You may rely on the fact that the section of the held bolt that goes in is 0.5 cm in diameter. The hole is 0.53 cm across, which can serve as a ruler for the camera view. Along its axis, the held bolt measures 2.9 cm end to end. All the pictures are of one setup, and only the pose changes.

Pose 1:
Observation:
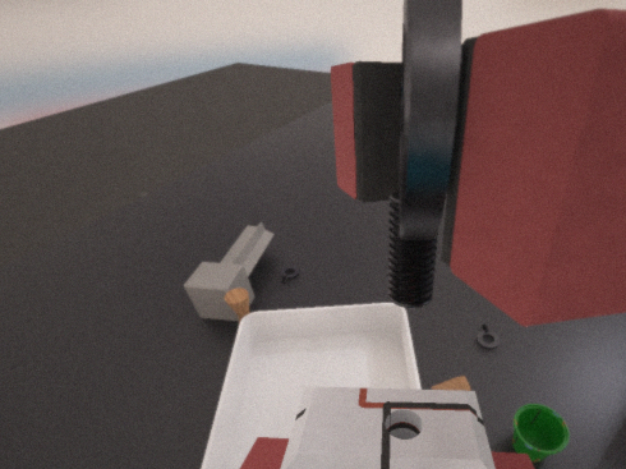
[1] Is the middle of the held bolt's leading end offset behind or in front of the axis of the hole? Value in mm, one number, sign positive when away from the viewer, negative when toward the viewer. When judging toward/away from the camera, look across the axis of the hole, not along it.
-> 0.0
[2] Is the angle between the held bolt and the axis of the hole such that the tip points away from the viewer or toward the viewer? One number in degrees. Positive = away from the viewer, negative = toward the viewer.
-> 0

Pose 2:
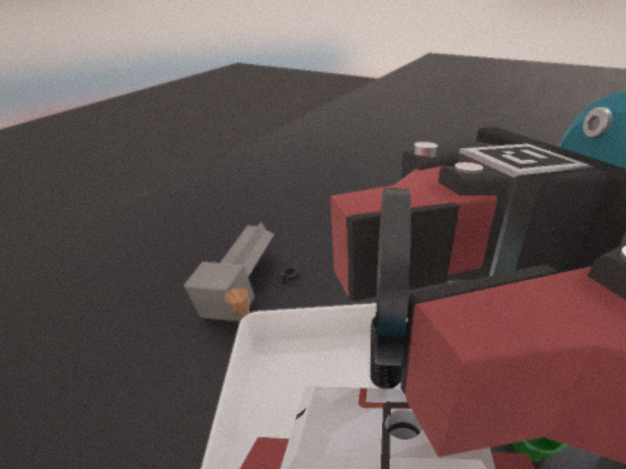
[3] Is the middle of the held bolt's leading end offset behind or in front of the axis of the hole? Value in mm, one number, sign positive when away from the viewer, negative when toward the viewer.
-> 6.9
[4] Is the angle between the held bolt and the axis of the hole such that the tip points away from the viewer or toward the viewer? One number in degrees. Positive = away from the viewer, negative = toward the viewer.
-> 5

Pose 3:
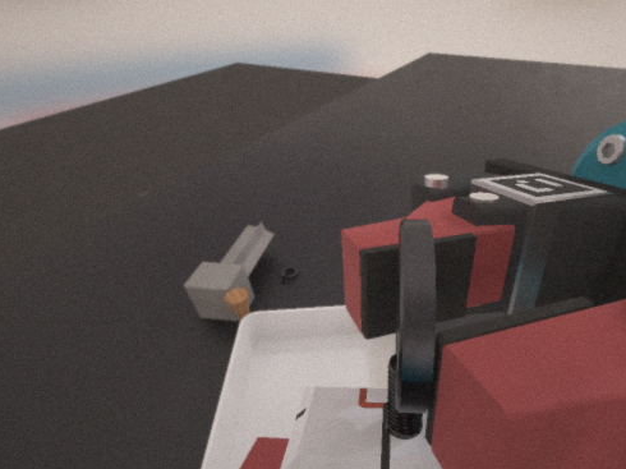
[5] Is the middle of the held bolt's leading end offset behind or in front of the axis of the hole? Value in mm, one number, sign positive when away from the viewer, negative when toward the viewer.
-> 0.0
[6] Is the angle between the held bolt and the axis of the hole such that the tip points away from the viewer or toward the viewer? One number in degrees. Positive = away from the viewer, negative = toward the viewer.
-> 0

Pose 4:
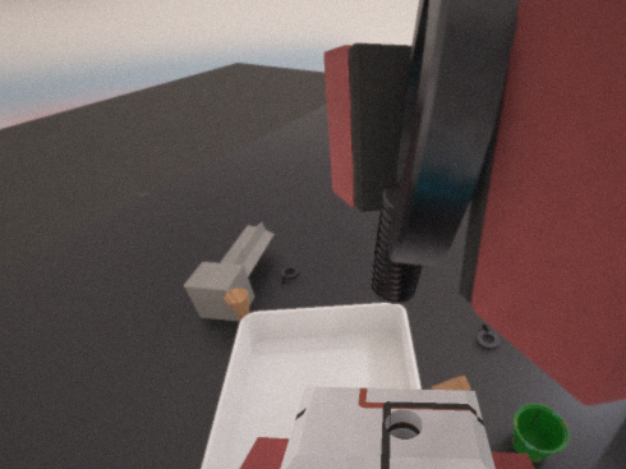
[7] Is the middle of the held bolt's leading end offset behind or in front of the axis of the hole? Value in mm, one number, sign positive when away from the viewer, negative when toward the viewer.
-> -1.0
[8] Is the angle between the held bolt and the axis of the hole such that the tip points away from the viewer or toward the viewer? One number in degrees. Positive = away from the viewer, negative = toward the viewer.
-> 18

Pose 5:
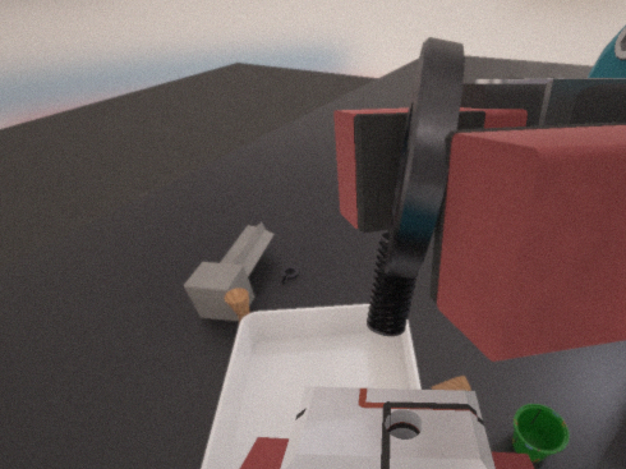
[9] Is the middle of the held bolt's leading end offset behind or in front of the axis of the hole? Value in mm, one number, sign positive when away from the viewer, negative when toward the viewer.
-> 1.5
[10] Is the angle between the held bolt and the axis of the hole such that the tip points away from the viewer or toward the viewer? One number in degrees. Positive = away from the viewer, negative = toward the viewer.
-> -6

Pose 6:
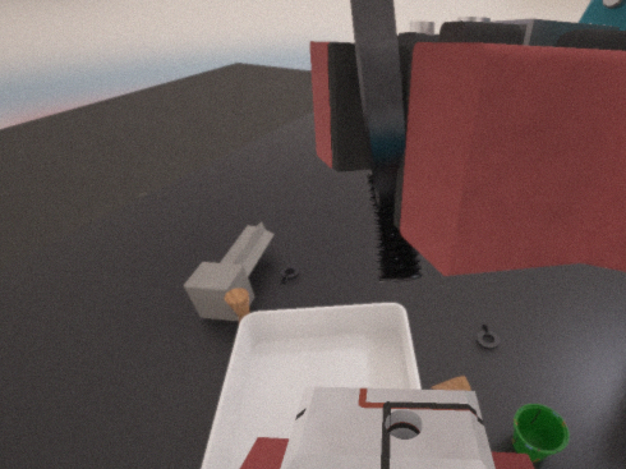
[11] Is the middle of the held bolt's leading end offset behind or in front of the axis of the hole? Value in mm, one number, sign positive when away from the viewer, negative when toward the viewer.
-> 0.7
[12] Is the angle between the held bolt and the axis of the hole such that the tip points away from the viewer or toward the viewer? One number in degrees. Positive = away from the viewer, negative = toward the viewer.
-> -18

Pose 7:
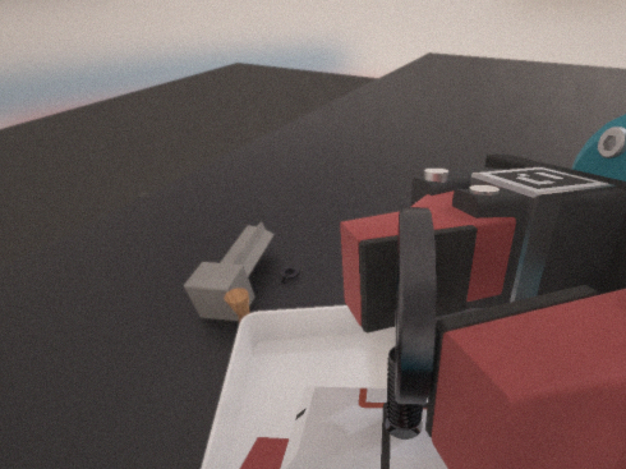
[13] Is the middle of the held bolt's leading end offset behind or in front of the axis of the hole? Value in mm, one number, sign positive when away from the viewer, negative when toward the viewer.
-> 0.0
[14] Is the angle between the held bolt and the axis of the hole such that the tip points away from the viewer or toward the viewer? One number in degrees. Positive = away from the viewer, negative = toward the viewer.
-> 0

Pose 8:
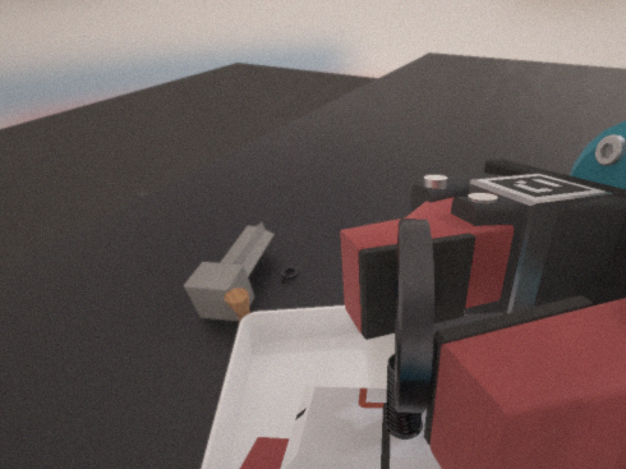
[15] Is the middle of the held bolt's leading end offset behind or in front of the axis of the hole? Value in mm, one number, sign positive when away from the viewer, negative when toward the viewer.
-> 0.0
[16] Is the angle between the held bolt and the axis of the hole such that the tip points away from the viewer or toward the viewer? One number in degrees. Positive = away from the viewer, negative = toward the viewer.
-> 0
